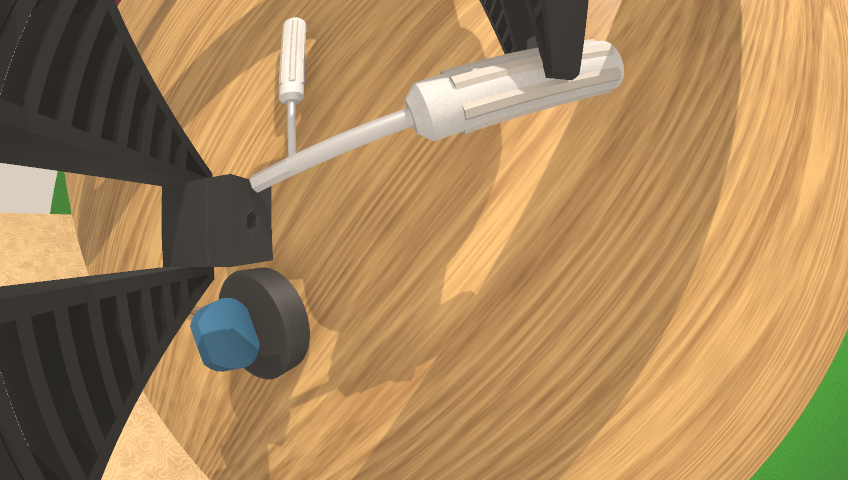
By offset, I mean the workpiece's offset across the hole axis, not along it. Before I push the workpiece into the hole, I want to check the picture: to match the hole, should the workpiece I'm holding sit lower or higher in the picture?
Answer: lower
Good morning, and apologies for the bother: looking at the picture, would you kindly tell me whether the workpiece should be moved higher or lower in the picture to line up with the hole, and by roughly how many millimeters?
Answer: Lower, by 8.5 mm
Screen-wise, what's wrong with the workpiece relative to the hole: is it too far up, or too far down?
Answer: It's too far up on the screen.
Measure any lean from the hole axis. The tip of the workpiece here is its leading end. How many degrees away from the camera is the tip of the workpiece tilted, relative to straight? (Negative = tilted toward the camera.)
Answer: -6°
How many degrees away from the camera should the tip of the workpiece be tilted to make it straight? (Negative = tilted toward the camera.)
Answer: 6°
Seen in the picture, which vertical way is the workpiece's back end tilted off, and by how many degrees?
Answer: Up, 18°
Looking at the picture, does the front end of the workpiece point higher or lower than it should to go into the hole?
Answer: lower
